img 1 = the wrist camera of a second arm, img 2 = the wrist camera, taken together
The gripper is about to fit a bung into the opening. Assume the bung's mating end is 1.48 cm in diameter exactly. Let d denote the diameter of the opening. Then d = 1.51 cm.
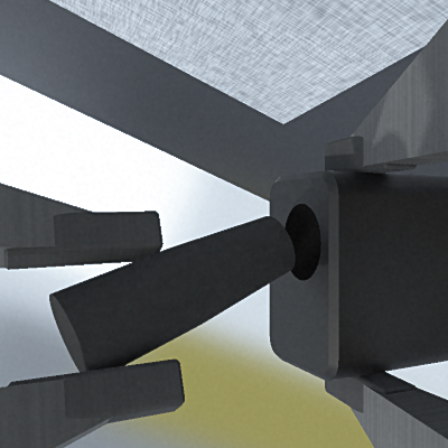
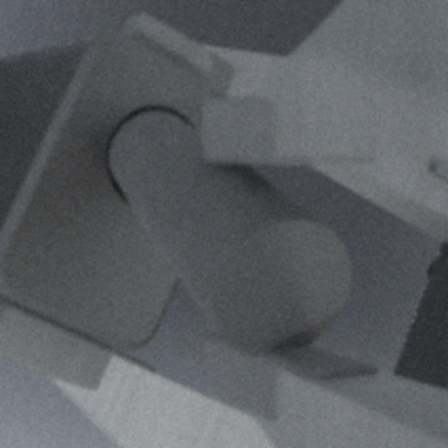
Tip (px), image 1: (276, 244)
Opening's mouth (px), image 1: (301, 242)
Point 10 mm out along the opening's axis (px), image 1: (254, 243)
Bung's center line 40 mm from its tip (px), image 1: (74, 336)
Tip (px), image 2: (151, 153)
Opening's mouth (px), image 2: (156, 159)
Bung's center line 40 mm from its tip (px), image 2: (280, 286)
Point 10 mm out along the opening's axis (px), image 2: (189, 159)
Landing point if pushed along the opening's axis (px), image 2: (138, 153)
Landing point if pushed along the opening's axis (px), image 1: (294, 243)
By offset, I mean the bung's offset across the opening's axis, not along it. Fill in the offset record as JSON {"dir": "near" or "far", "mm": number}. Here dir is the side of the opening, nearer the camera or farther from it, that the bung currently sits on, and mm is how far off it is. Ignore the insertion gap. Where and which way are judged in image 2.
{"dir": "near", "mm": 2.7}
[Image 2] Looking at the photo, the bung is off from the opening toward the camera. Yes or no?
Yes
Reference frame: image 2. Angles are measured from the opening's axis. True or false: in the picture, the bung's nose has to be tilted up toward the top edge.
False
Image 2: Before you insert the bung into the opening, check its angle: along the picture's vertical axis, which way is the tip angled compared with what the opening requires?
Up
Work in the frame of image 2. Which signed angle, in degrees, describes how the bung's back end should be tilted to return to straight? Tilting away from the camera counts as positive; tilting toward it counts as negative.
+5°
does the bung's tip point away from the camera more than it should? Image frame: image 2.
yes
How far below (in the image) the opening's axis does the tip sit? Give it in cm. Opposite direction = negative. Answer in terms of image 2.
-0.08
